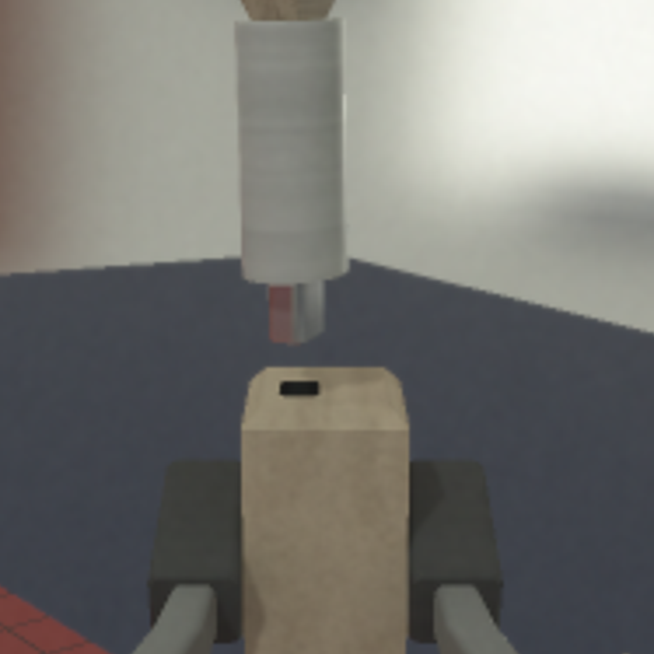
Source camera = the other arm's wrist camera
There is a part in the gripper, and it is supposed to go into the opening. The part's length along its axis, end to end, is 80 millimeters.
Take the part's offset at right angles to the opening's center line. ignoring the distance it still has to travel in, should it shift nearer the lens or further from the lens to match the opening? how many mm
further from the lens, 2.5 mm

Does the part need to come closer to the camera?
No.

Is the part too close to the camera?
Yes.
